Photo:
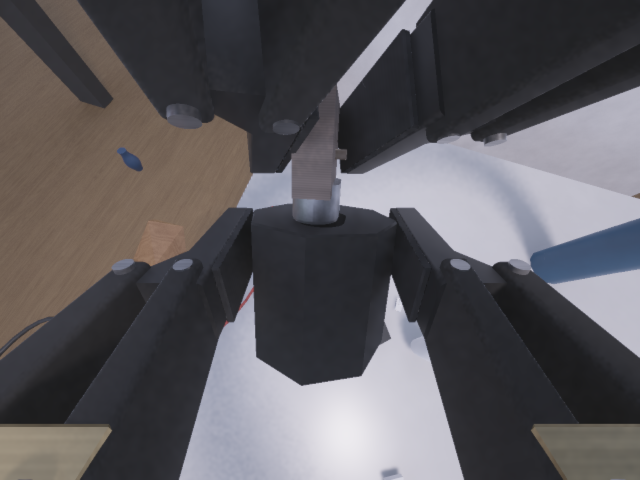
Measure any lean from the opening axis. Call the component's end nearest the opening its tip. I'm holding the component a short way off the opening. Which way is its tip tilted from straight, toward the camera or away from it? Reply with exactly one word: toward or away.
away
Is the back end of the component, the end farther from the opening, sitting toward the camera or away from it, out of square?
Toward the camera
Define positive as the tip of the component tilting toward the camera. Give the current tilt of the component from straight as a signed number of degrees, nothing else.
-3
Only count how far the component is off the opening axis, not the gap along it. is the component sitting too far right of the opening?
no
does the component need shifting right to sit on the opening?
yes
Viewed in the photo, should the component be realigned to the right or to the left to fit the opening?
Right
